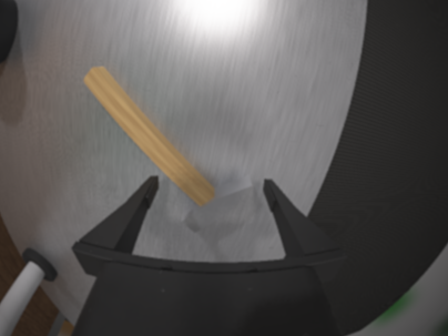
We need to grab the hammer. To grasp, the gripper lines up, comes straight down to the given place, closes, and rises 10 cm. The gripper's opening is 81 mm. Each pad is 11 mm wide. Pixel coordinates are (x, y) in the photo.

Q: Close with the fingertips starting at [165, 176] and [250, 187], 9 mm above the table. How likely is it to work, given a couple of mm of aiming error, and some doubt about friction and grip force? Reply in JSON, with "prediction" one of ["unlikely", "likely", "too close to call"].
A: {"prediction": "too close to call"}
